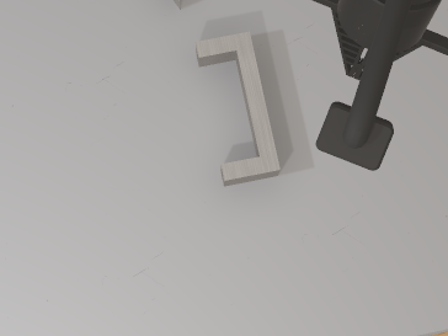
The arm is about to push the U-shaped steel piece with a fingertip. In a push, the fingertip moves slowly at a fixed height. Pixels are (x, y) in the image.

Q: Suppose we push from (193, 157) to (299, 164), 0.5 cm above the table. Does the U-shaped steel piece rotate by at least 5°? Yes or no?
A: Yes
